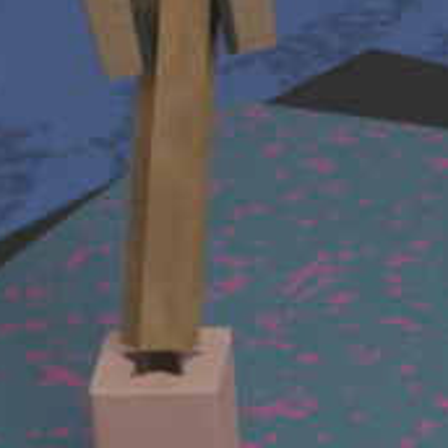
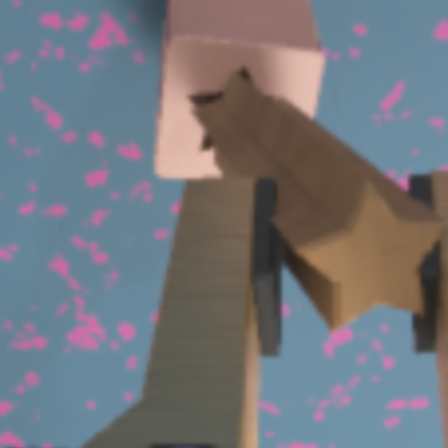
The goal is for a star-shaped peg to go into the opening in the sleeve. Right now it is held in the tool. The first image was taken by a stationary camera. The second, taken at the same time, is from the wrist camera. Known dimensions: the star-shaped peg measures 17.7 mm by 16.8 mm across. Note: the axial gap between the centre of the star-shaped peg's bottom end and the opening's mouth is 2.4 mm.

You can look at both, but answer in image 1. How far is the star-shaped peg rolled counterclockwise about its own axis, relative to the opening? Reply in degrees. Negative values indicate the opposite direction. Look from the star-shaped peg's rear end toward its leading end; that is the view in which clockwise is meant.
12
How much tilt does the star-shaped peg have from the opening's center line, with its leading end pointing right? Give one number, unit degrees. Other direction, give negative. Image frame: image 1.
-9
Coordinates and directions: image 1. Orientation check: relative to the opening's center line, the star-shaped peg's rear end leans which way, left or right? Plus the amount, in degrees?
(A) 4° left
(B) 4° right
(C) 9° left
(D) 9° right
D
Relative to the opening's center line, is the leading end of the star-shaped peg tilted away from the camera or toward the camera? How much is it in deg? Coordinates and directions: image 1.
toward, 17°
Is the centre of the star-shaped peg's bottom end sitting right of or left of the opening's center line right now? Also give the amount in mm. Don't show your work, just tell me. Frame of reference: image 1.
0 mm
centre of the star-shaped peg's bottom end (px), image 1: (160, 347)
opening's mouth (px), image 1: (160, 359)
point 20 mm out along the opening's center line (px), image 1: (153, 278)
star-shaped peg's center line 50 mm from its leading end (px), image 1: (174, 126)
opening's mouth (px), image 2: (237, 116)
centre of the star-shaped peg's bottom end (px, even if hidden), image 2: (238, 118)
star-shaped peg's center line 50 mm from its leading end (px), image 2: (297, 180)
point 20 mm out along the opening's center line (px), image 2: (241, 170)
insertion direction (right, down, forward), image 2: [-0.12, -0.51, 0.85]
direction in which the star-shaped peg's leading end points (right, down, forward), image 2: [-0.26, -0.23, 0.94]
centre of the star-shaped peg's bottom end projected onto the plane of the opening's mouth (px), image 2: (237, 112)
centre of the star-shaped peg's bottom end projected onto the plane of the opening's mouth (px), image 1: (161, 357)
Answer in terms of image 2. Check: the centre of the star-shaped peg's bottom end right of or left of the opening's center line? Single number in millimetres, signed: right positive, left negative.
0
